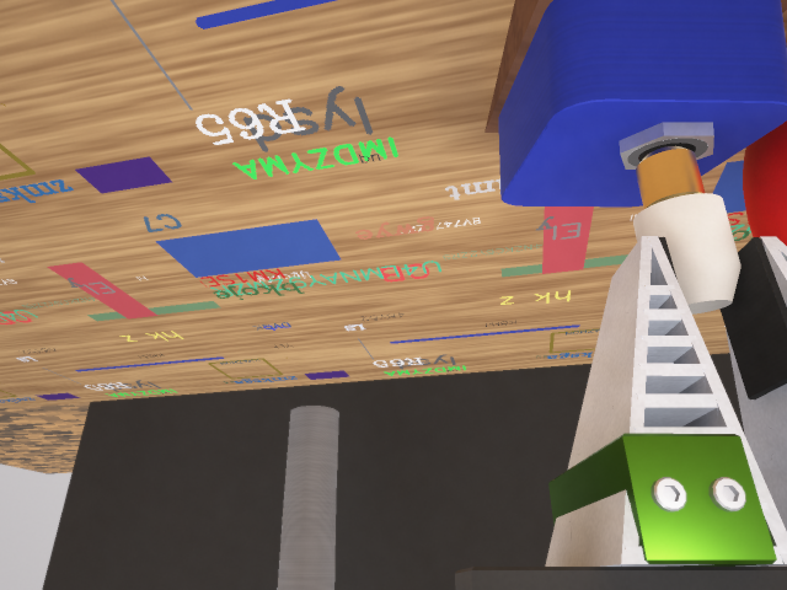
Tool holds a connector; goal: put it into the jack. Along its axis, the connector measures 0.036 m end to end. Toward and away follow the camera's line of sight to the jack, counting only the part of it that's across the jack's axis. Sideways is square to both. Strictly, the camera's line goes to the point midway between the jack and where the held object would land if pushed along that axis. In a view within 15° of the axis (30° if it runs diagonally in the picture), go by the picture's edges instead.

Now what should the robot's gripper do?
Swing the connector's back end 7° to the left and 5° further from the camera, pivoting on its tip. Shift the connector 1 mm to the right and 13 mm further from the camera. Then push it straight in.
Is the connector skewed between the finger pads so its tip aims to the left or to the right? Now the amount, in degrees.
Left, 4°
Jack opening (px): (666, 153)
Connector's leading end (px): (662, 156)
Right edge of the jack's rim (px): (696, 148)
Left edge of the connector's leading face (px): (642, 162)
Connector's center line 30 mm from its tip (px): (693, 281)
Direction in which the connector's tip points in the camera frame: [-0.07, -0.95, 0.29]
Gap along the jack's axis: 6 mm
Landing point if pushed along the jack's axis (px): (661, 133)
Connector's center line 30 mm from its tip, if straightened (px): (673, 286)
